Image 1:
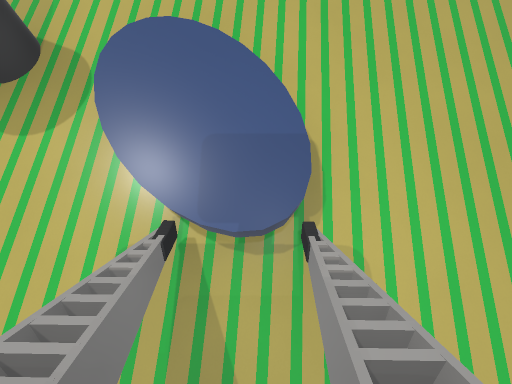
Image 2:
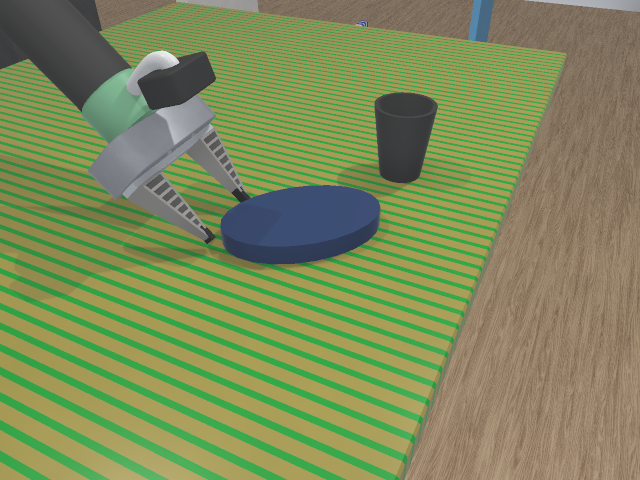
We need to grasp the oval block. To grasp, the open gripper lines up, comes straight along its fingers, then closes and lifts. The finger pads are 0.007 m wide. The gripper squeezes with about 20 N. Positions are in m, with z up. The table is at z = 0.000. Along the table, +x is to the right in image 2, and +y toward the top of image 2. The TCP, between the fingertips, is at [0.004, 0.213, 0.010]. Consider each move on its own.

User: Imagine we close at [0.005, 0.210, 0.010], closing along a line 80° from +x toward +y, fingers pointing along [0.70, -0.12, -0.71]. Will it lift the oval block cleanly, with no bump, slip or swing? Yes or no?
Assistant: No

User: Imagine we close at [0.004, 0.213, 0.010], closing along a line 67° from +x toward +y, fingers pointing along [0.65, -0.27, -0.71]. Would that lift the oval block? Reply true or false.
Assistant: false

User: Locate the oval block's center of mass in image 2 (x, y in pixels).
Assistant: [302, 222]

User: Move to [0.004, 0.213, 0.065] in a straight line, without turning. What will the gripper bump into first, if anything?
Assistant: Nothing

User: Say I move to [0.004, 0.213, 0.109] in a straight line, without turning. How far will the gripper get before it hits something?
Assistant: All the way
